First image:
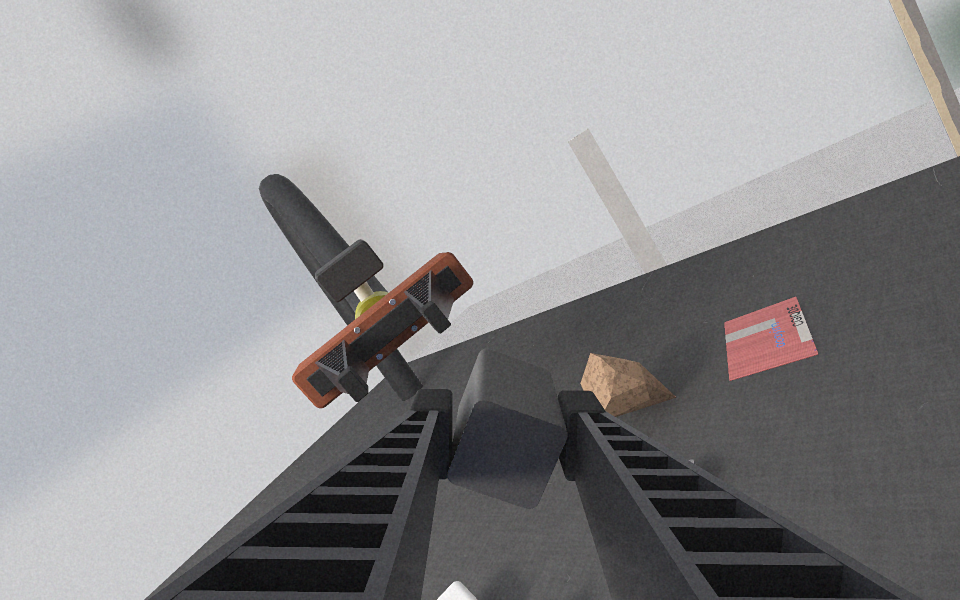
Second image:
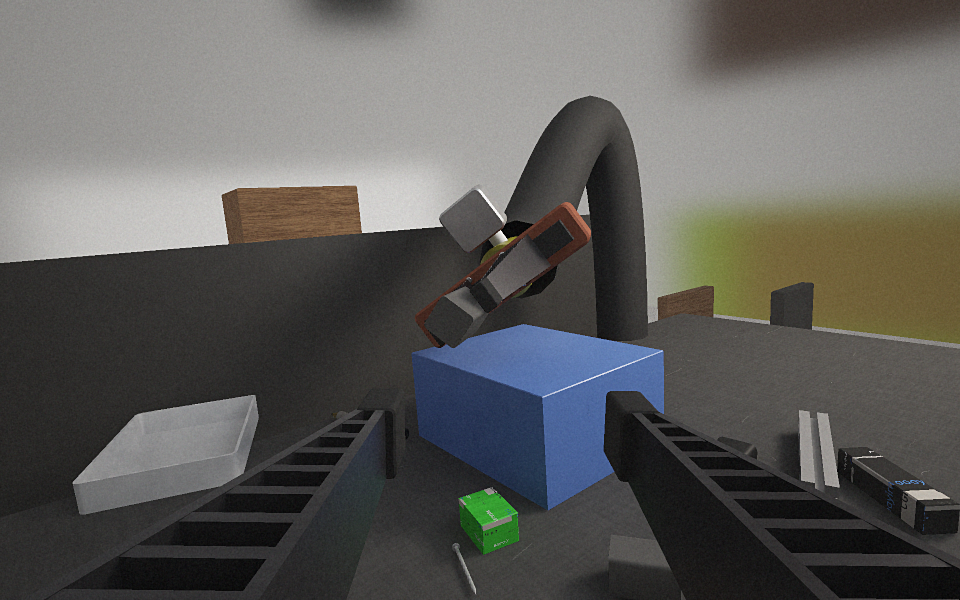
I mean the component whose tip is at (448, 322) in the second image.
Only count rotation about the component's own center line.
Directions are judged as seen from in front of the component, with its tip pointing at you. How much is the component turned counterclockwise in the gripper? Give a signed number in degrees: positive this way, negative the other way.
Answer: 19

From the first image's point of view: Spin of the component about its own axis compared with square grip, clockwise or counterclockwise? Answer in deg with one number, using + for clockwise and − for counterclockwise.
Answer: 19
